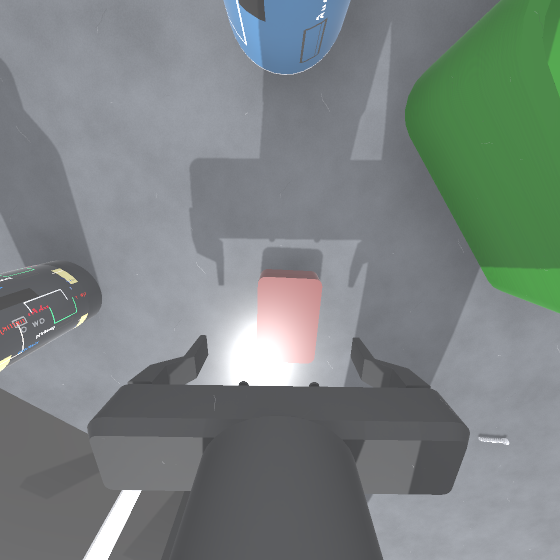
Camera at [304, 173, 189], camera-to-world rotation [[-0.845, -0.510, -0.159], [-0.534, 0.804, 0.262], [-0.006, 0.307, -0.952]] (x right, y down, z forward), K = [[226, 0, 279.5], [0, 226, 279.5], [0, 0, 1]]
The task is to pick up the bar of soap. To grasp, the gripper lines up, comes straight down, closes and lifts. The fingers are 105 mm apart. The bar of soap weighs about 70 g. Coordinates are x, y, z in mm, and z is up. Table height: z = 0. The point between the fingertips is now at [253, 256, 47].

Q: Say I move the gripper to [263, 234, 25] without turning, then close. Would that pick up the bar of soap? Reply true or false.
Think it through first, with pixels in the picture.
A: Open fingertips: [217, 303] and [351, 305]
Their height above the table: 25 mm
Way in: clear.
Between the pads: nothing. They close 2 mm short of it.
Answer: false
